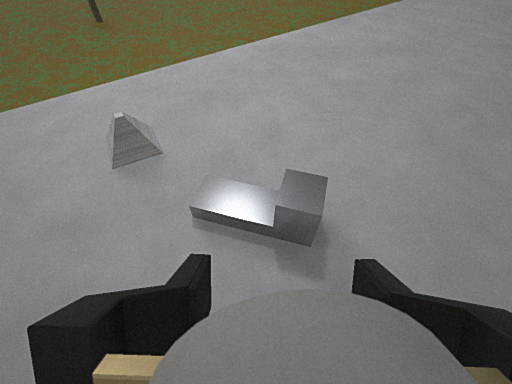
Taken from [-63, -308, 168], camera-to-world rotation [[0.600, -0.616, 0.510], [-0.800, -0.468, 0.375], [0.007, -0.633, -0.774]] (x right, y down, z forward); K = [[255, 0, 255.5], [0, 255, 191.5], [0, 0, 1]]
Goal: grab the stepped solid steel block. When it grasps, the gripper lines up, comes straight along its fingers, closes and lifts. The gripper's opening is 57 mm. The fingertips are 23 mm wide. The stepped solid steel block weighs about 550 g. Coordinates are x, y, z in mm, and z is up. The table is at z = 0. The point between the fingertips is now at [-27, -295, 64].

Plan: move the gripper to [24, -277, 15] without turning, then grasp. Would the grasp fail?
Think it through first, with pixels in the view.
Open fingertips: [252, 231] and [336, 234]
Their height above the table: 15 mm
Way in: clear.
The fingers overlap it by 12 mm from their tips.
Width at the pads: 29 mm
Once gripped, the pads press on it about 5° from head-on.
Weight: about 550 g
Center of mass: [269, 206]
The pads can hold that.
Answer: No
